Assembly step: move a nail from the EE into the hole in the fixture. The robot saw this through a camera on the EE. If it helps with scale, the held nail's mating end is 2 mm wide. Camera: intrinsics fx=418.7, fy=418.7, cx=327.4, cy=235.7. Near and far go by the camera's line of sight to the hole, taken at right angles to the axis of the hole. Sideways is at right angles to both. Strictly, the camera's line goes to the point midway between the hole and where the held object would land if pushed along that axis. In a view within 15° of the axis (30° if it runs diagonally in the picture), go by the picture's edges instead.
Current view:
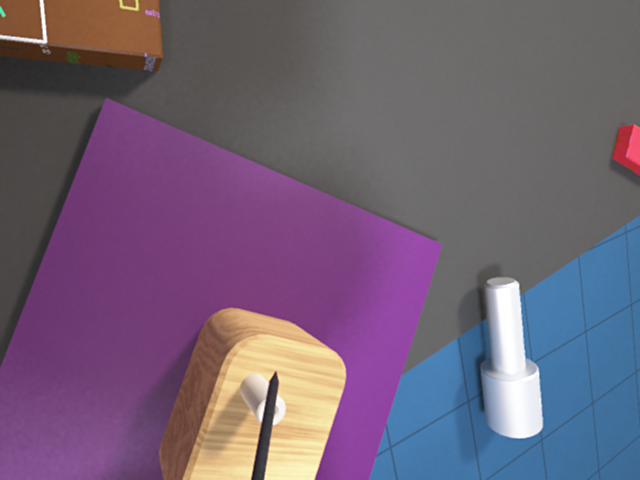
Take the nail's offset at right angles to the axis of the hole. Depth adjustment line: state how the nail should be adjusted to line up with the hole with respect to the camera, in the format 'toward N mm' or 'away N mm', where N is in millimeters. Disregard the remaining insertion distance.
away 8.3 mm

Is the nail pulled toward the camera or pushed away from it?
pulled

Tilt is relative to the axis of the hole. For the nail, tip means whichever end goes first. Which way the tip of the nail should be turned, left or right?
It should be turned to the left.
